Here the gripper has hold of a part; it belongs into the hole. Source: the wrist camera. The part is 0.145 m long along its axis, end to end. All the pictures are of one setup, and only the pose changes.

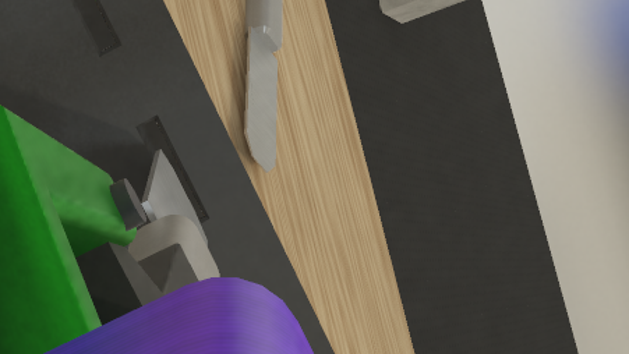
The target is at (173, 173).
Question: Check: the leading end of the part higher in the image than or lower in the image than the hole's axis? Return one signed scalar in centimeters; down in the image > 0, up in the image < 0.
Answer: 0.38
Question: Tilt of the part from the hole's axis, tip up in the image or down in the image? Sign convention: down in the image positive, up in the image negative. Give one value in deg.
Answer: 1
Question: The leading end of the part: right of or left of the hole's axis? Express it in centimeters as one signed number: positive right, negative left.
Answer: 0.17
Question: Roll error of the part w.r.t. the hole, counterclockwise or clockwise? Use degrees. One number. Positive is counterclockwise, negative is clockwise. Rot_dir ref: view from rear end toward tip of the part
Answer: 0
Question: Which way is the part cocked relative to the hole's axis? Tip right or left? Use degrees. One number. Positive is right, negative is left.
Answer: 15
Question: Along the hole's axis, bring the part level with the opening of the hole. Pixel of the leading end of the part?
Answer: (180, 188)

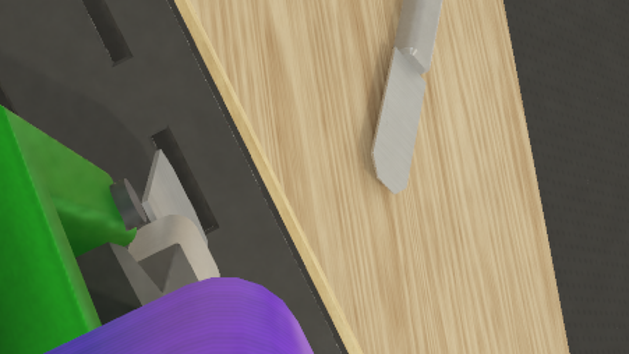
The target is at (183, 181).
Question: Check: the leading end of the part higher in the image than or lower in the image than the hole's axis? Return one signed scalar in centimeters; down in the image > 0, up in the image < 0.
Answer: 0.00
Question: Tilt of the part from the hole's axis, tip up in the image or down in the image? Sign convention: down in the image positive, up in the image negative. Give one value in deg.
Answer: 0
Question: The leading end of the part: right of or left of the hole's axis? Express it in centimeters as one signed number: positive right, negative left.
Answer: 0.00
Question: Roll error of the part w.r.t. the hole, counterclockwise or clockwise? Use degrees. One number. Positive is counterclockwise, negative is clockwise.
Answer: 0
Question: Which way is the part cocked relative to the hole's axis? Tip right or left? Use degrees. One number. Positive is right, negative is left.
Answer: 0
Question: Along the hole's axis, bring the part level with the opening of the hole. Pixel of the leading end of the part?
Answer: (183, 181)

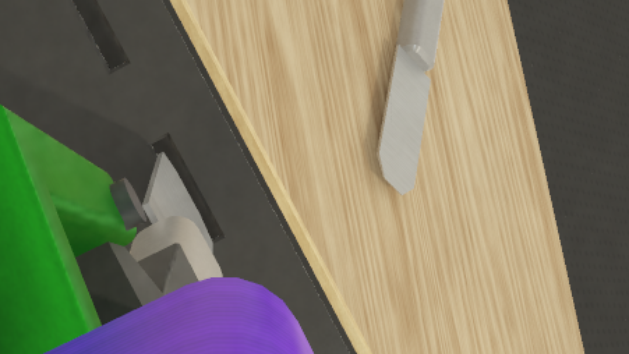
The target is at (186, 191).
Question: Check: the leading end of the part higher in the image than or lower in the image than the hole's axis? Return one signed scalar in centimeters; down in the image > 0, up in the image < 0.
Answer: 0.03
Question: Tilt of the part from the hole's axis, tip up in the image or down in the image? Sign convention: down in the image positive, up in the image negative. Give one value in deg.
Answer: 0
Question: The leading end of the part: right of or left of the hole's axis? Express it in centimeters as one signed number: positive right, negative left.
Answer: 0.00
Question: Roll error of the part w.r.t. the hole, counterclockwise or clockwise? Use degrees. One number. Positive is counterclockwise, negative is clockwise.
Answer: 0
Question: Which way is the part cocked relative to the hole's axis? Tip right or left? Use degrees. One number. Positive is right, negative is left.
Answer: 1
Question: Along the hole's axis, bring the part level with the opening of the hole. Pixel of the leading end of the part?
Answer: (186, 192)

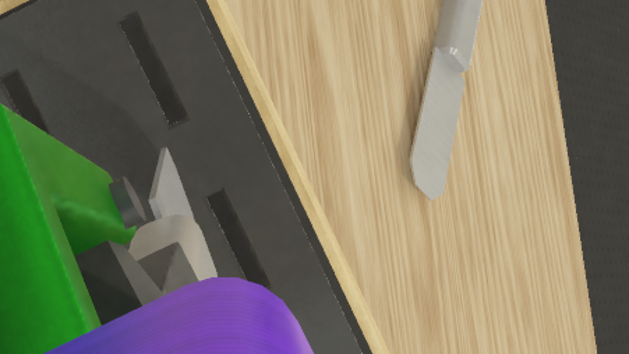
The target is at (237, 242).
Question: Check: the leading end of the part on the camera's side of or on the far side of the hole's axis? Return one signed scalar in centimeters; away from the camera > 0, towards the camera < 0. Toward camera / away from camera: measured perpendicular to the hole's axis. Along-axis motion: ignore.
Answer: -1.52
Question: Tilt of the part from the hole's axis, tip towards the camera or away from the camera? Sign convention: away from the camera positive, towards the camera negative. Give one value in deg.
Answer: 4
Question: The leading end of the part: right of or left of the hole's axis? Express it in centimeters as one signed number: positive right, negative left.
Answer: -1.39
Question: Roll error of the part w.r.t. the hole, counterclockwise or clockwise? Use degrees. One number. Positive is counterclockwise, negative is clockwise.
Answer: -6
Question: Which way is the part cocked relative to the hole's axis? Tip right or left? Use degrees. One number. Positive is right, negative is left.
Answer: -1
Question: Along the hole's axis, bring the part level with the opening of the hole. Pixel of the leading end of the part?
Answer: (183, 182)

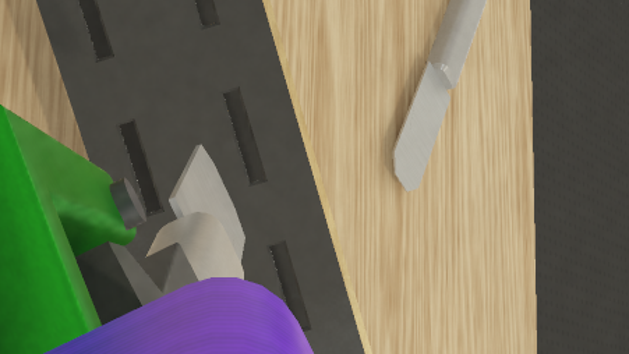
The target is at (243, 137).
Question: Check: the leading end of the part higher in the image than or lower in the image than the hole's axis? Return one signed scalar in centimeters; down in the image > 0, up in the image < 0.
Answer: 0.22
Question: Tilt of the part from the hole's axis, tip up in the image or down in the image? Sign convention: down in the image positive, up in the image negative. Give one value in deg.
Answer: 0
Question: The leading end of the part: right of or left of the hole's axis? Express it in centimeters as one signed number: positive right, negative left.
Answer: -0.53
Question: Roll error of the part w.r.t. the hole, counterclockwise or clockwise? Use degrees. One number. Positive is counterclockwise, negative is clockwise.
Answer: 8
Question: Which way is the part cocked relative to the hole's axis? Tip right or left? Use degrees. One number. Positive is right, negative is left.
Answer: 3
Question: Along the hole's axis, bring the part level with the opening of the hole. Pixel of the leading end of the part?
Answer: (225, 144)

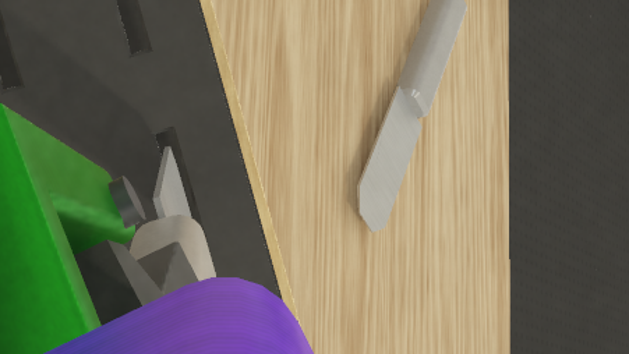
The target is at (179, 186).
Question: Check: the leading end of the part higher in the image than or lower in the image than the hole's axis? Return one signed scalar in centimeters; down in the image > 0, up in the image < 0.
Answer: 0.01
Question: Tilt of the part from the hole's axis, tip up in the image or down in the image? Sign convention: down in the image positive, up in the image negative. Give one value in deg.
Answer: 0
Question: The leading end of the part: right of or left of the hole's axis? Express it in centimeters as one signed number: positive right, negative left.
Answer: 0.10
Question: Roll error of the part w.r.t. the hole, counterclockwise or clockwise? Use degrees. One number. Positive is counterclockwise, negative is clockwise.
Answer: 0
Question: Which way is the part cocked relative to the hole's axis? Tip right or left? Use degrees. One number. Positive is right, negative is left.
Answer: 0
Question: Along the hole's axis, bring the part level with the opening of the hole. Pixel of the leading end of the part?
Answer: (183, 186)

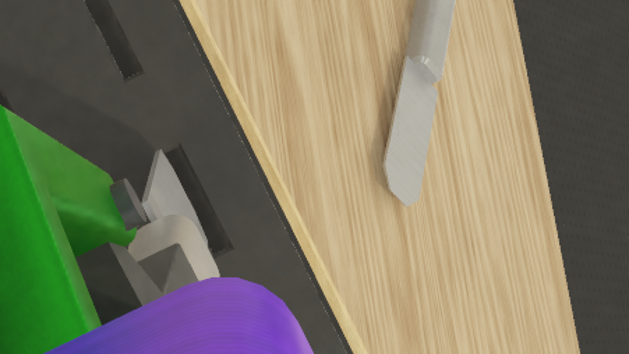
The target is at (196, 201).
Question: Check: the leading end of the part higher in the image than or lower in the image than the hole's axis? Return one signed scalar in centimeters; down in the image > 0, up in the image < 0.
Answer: -0.29
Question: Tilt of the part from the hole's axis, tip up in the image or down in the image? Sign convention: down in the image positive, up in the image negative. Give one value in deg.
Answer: 0
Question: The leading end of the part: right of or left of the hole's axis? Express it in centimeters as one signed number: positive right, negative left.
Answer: -0.33
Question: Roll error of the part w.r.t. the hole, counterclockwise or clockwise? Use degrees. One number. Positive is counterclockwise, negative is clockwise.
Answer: 0
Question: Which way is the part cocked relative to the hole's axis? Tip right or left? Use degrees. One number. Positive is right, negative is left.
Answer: 0
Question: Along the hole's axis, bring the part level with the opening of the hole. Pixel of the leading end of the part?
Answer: (182, 190)

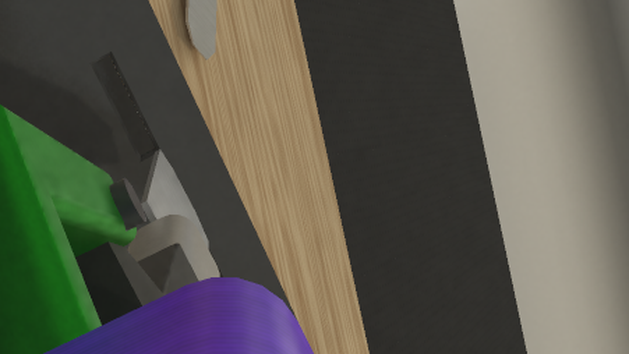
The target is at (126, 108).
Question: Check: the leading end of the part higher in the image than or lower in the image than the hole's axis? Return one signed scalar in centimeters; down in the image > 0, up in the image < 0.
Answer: 1.65
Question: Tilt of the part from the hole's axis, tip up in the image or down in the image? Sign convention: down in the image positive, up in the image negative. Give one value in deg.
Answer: 11
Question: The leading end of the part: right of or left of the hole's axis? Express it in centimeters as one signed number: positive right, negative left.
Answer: 0.91
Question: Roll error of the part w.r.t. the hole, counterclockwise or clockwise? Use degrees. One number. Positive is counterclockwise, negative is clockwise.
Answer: 1
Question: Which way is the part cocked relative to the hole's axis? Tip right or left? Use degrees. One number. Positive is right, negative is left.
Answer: 18
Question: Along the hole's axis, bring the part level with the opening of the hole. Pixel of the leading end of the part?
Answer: (162, 166)
